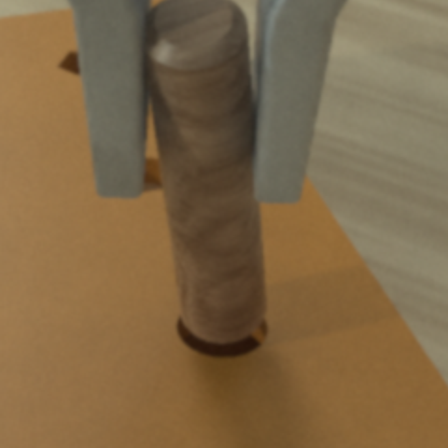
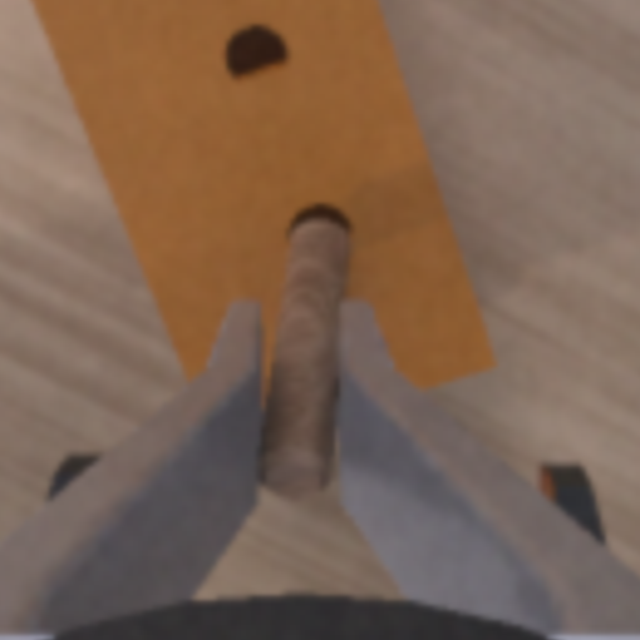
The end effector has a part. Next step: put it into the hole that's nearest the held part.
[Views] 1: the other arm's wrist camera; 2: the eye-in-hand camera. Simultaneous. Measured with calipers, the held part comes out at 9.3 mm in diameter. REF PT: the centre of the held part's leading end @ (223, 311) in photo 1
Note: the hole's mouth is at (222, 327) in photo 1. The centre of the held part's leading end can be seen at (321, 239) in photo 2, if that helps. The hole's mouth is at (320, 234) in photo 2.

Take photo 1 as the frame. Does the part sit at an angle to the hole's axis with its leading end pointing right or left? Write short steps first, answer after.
Leading end at (223, 311)
30 mm back along its center line: (205, 136)
If it were straight, that would be at (234, 70)
The difference has a component of 25.5 px left
At about 10.48 px/mm, that's 25.5 / 10.48 = 2.4 mm
Its back end leans asin(2.4 / 30) = 5° that way, so its leading end points right
Answer: right
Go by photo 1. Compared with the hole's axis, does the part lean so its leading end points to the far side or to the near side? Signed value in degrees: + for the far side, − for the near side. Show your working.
If it were straight, the part would be seen about 51° from end-on
It's seen about 33° from end-on
Its back end leans 51 - 33 = 18° to the near side, so its leading end points to the far side
Answer: +18
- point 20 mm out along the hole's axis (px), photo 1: (229, 173)
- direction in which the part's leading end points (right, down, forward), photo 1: [0.07, 0.68, 0.73]
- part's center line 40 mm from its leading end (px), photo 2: (297, 443)
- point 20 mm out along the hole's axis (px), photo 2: (322, 285)
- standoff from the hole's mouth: 2.1 mm
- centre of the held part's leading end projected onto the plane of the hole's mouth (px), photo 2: (321, 234)
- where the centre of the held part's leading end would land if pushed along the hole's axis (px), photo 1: (223, 327)
